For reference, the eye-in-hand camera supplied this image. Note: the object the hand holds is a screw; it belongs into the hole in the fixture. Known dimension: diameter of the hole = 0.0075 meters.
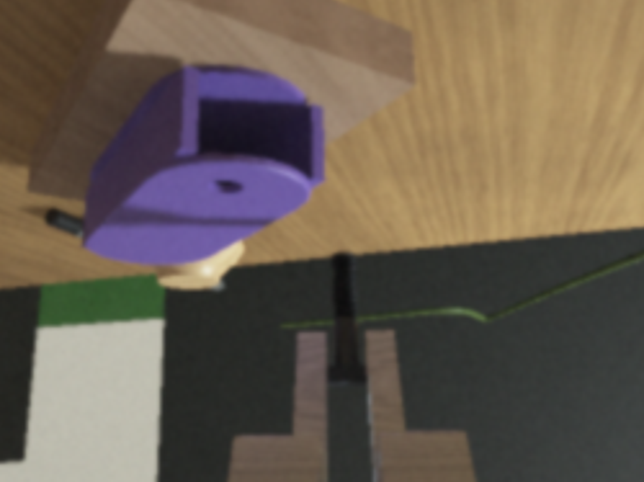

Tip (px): (343, 254)
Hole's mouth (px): (225, 187)
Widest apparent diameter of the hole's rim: 36 px
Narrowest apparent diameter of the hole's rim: 13 px
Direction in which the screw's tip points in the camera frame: [-0.02, -0.96, 0.26]
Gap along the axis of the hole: 8.0 mm
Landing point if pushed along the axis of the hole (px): (342, 223)
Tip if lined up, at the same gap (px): (225, 223)

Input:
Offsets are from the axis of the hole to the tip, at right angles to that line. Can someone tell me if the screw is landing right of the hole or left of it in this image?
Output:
It's landing right of it.

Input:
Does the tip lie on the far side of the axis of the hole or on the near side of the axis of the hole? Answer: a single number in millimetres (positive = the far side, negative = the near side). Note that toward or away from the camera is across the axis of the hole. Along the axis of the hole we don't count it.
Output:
25.4

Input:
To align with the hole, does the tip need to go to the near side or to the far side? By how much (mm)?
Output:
Near side, 25.4 mm
